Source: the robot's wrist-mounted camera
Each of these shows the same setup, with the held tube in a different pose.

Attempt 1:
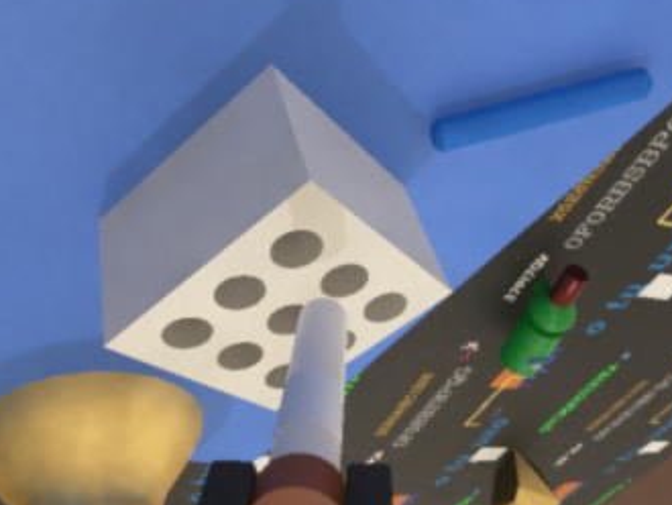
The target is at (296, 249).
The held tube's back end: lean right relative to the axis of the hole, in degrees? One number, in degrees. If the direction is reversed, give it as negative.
-10
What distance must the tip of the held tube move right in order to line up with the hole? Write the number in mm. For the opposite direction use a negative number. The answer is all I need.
-2
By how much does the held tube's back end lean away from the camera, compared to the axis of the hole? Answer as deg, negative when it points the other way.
-30
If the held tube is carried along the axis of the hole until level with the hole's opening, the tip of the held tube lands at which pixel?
(308, 268)
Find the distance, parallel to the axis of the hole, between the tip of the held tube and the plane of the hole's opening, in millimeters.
18 mm

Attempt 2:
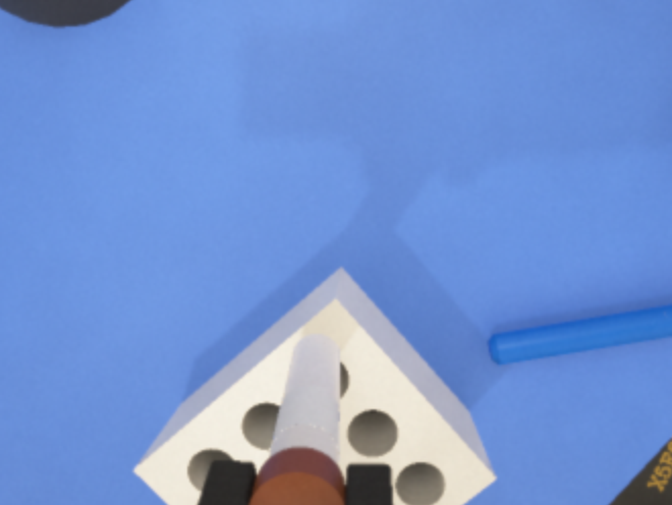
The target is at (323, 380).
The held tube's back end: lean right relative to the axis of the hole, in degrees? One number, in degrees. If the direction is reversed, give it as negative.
2
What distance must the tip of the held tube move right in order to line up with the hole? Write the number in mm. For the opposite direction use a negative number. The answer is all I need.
3
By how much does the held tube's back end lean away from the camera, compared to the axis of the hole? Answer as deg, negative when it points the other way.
2
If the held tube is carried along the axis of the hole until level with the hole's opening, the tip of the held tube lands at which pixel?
(318, 347)
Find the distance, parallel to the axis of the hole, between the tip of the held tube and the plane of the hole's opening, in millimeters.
7 mm

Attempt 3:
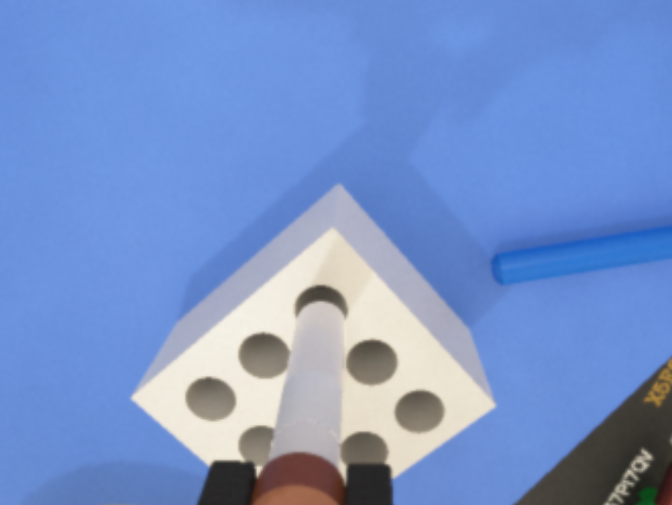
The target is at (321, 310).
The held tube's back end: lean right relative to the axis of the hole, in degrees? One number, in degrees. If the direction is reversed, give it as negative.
0
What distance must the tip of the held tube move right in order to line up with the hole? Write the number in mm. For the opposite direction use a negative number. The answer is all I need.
-1
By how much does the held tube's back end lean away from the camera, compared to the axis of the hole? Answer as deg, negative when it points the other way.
0
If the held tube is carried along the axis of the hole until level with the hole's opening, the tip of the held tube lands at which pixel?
(322, 311)
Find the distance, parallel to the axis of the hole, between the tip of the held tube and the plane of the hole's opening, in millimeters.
7 mm

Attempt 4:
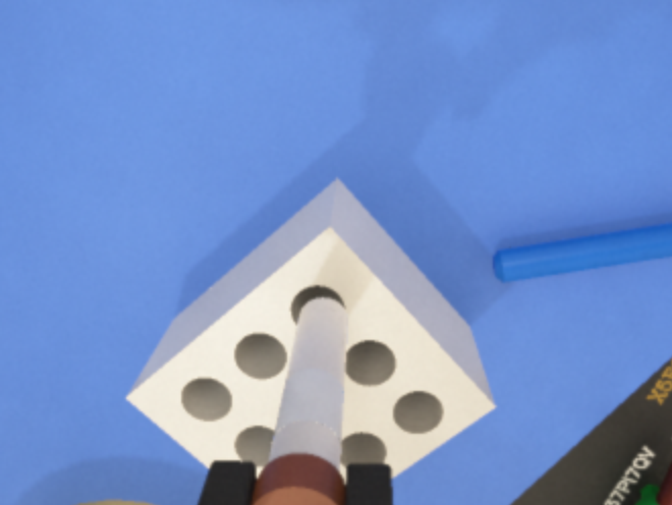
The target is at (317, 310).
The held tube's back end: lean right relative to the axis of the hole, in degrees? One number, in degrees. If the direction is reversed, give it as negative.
0
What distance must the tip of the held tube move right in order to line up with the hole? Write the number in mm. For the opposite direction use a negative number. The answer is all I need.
-2
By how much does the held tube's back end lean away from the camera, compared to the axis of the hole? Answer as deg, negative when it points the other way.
0
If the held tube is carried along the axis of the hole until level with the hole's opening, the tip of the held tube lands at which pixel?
(324, 311)
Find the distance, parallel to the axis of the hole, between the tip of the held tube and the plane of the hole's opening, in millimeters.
4 mm
